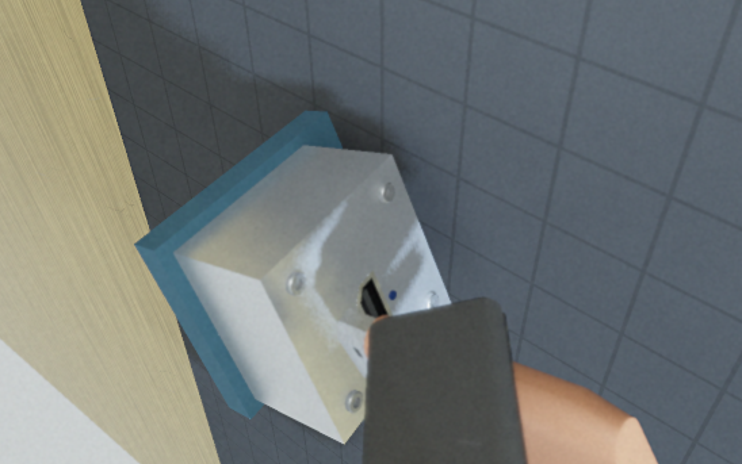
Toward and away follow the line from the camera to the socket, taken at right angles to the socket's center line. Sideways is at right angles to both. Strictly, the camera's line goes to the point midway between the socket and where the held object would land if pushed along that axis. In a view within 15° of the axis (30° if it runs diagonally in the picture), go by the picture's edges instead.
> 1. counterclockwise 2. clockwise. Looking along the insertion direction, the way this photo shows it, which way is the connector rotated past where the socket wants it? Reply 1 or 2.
1
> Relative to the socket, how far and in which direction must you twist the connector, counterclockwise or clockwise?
Twist it 6° clockwise.
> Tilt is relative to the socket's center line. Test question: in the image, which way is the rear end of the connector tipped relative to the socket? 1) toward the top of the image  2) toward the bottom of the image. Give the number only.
2
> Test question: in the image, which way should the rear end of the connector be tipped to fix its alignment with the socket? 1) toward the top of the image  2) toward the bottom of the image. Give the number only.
1
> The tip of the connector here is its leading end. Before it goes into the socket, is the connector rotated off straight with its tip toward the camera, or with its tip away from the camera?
It's rotated with its tip away from the camera.
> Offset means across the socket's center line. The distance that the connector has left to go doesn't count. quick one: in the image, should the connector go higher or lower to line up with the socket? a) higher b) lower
a
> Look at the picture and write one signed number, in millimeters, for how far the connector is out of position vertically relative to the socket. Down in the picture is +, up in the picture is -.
+6.4 mm
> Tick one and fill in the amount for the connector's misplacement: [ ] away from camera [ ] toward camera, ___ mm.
Toward camera, 16.3 mm
